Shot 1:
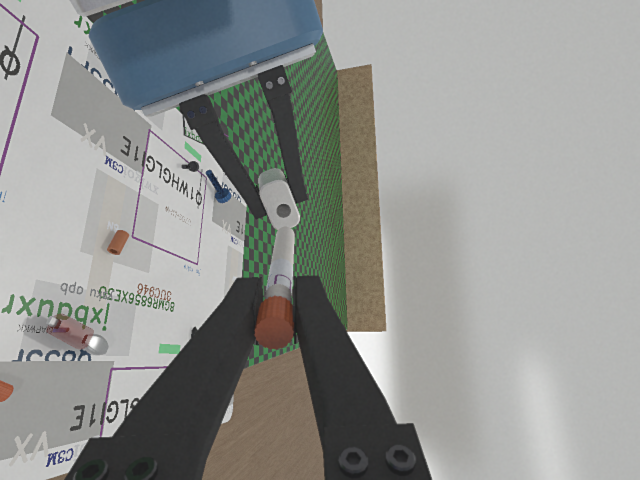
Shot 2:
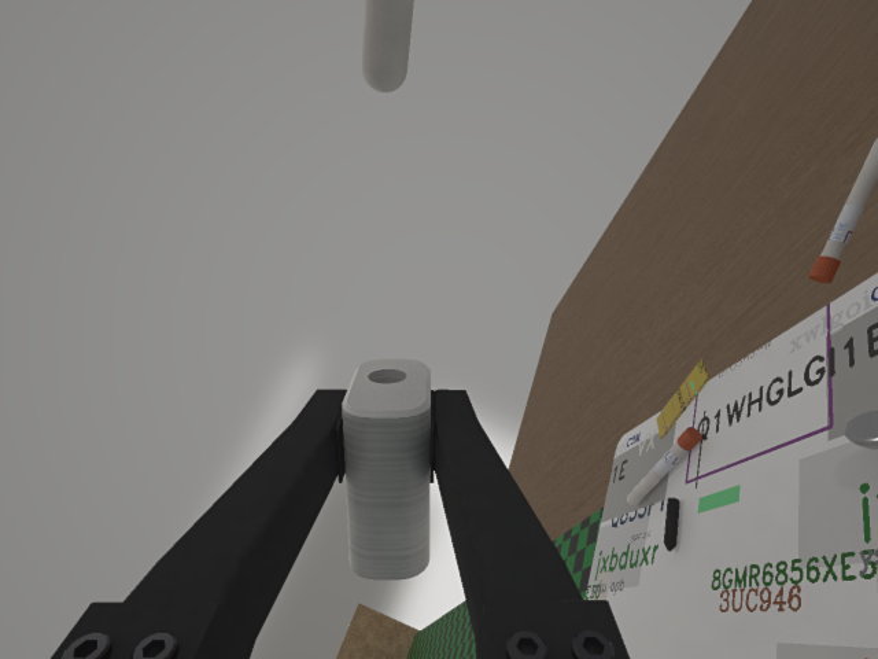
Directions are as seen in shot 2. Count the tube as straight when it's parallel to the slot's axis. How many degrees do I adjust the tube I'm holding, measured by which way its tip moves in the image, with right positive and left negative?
6°
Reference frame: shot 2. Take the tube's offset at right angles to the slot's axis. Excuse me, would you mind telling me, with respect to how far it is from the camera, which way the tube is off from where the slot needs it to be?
Too near the camera
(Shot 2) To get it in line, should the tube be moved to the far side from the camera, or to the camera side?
To the far side from the camera, 9 mm.
